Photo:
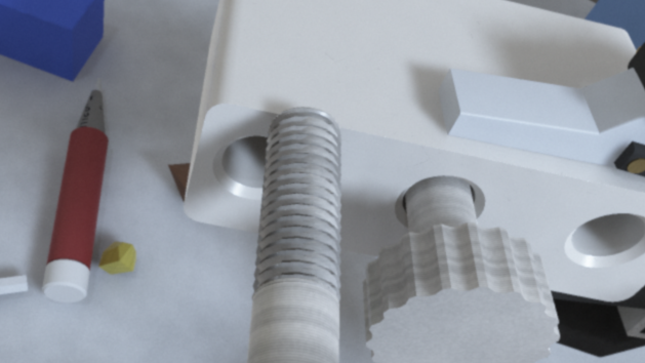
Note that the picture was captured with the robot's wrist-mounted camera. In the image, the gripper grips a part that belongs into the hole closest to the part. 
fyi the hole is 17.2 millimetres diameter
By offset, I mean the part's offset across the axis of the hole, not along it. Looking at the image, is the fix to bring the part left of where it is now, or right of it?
The fix is to bring it left.
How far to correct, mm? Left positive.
10 mm
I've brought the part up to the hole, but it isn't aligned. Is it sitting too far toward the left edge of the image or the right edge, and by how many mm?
The right edge, 10 mm
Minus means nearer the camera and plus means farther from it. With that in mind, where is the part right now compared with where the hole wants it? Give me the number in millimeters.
-14 mm
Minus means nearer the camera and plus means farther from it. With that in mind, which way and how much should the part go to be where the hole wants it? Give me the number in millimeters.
+14 mm
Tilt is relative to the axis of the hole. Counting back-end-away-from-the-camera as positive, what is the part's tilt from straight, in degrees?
4.0 degrees
